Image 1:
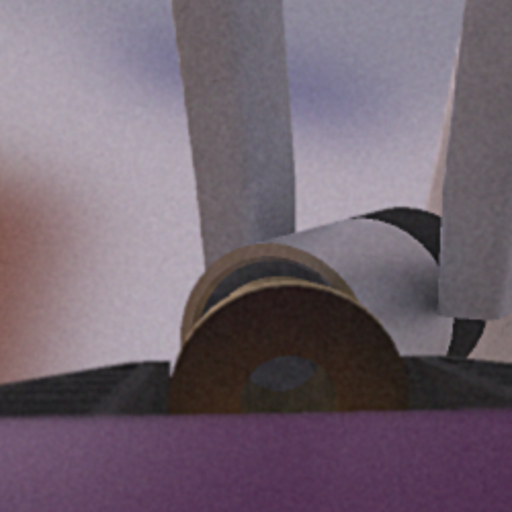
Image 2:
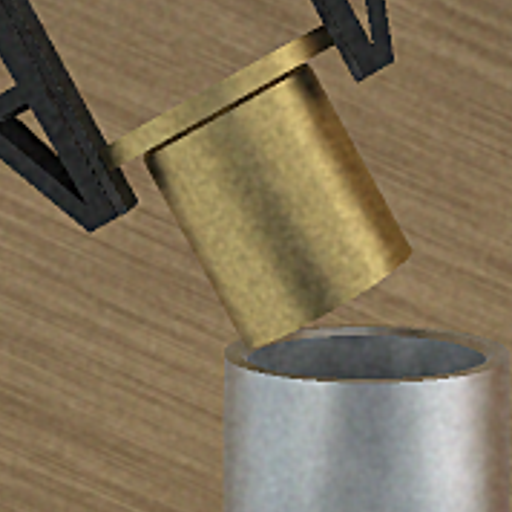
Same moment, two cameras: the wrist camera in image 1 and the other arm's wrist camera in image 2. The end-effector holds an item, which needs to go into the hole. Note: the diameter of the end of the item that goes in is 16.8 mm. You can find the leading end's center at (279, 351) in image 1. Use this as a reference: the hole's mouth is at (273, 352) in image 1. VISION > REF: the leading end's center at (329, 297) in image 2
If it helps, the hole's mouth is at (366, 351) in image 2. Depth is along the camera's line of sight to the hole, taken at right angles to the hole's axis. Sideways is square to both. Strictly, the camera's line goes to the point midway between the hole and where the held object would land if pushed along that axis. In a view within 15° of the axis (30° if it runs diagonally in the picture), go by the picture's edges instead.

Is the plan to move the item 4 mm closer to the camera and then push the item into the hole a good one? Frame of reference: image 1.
Not yet. That move goes the wrong way. Tilt the item's tail end 13 degrees up in the image and 27 degrees farther from the camera, pivoting on its leading end. Shift the item 4 mm farther from the camera. Then push it straight in.
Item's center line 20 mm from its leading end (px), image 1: (288, 400)
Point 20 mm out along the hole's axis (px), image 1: (183, 391)
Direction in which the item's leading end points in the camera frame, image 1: [0.01, -0.24, 0.97]
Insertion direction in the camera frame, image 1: [0.50, -0.21, 0.84]
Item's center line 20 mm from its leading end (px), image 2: (218, 96)
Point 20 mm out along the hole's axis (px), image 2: (367, 122)
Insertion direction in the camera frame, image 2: [0.00, 1.00, -0.03]
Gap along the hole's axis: 5 mm
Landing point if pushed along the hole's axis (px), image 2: (328, 354)
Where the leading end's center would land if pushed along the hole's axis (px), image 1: (299, 342)

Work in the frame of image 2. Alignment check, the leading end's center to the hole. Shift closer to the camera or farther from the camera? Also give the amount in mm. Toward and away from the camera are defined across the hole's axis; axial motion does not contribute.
Farther, 1 mm
